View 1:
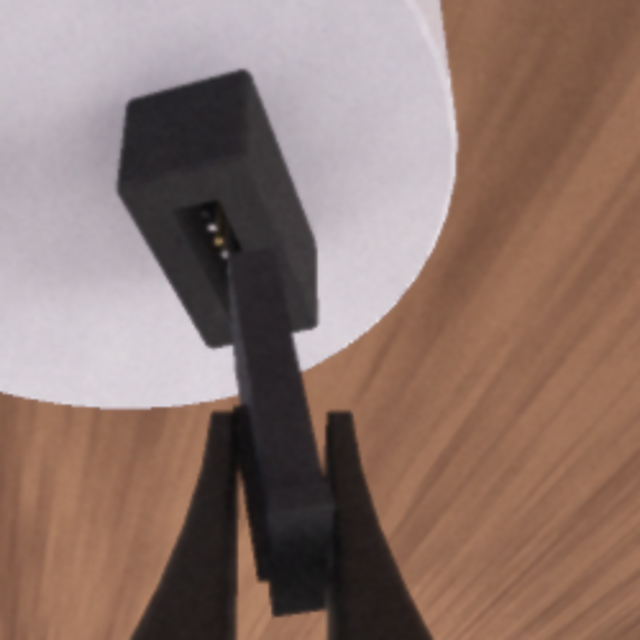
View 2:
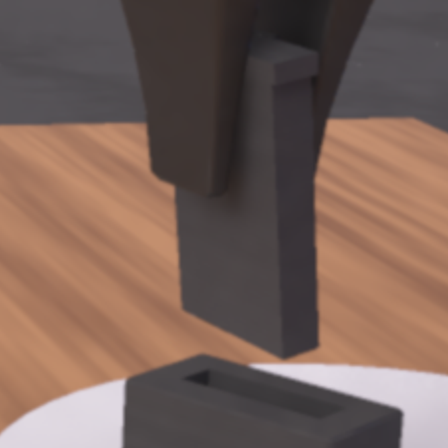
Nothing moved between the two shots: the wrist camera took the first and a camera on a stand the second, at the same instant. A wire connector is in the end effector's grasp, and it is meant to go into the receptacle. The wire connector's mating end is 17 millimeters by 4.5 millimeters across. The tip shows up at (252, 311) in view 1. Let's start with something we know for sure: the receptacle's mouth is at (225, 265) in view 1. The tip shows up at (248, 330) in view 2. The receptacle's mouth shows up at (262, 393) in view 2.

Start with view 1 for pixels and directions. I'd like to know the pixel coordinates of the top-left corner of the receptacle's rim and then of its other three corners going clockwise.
(171, 210), (218, 199), (272, 313), (230, 322)
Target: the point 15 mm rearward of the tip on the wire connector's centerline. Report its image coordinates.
(275, 430)
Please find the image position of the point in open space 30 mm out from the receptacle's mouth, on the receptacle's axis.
(215, 512)
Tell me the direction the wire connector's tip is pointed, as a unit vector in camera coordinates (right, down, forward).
[-0.15, -0.83, 0.54]
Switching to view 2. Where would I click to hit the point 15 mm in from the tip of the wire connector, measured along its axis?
(242, 186)
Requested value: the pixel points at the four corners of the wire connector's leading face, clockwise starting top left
(181, 312), (217, 300), (319, 349), (282, 362)
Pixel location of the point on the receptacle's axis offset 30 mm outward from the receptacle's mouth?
(283, 97)
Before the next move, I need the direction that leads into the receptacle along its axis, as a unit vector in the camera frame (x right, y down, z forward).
[-0.05, 0.94, 0.33]
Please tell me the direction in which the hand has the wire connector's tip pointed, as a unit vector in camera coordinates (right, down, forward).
[0.06, 0.90, 0.43]
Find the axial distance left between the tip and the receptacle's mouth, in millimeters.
7
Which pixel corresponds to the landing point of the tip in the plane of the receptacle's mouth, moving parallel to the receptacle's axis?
(244, 400)
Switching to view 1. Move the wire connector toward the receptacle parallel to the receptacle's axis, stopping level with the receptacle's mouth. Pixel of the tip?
(253, 258)
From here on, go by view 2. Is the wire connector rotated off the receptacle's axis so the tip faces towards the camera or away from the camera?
Away
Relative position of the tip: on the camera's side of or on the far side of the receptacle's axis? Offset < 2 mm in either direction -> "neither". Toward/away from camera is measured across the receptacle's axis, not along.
Camera's side
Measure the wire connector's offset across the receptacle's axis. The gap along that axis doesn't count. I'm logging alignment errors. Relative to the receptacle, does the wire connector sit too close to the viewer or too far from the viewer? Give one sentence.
It sits too close to the viewer.
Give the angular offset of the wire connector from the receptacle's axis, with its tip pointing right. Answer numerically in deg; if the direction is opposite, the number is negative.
6
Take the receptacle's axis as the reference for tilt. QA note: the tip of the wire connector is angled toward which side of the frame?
Right
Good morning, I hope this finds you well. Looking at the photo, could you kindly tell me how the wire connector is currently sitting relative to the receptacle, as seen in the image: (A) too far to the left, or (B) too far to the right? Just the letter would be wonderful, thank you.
A
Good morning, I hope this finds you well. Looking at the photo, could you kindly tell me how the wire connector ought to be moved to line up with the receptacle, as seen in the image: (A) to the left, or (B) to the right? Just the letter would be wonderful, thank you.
B
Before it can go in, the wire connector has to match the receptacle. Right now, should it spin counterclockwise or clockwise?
counterclockwise
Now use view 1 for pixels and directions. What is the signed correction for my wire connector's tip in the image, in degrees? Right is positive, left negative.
9°
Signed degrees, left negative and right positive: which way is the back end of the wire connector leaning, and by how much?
+9°
